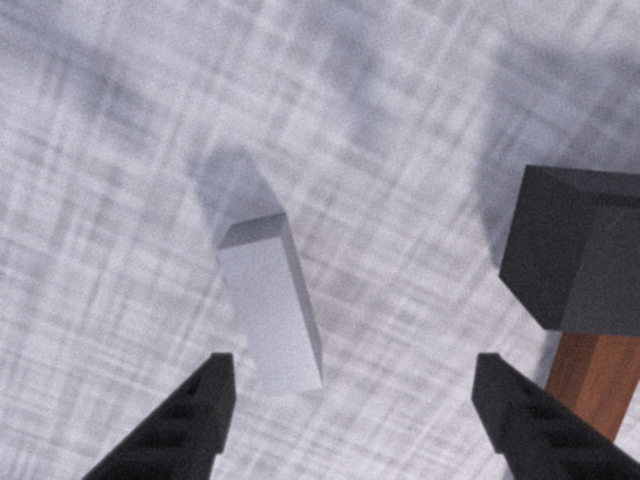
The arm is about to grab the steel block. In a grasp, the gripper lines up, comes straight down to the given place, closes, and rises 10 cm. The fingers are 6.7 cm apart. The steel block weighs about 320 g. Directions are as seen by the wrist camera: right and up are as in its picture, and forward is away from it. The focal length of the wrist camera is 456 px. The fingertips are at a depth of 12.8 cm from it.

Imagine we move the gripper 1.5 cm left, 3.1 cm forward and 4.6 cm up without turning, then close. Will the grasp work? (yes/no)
no
